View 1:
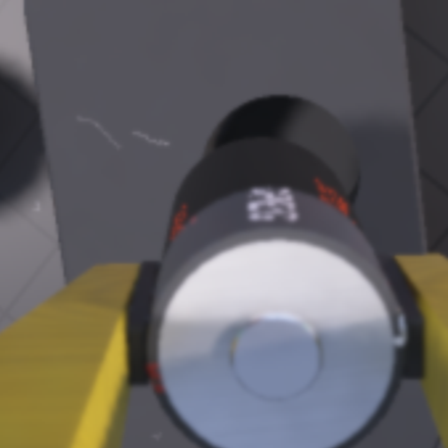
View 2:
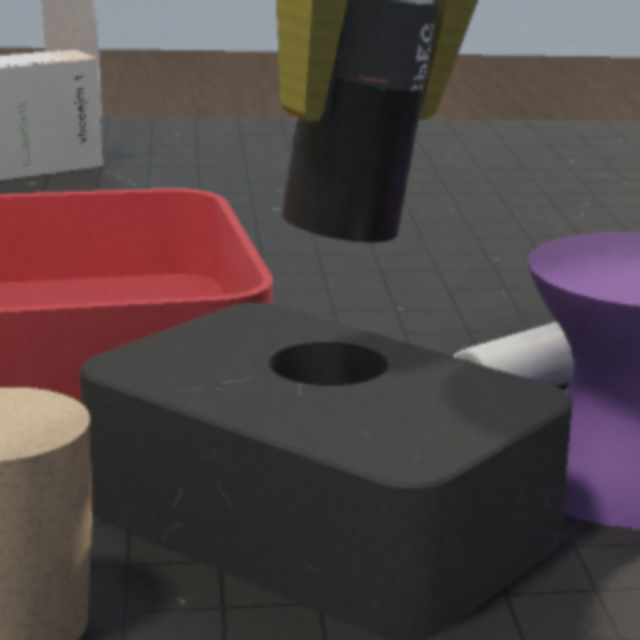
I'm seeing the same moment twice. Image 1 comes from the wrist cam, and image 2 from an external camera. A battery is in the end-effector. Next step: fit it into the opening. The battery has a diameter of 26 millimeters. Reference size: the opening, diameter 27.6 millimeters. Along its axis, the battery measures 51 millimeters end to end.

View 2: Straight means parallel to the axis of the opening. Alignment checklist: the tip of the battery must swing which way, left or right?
right

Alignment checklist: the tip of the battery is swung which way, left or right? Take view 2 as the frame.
left

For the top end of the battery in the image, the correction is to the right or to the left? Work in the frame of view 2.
left

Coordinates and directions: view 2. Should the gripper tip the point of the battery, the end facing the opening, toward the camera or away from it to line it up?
Away from it

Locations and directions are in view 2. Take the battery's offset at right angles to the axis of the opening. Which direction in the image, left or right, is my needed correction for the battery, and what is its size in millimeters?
Left, 2 mm

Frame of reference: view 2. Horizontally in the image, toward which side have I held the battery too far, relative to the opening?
The right.

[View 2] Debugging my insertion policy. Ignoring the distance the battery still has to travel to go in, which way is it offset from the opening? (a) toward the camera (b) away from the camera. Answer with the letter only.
a
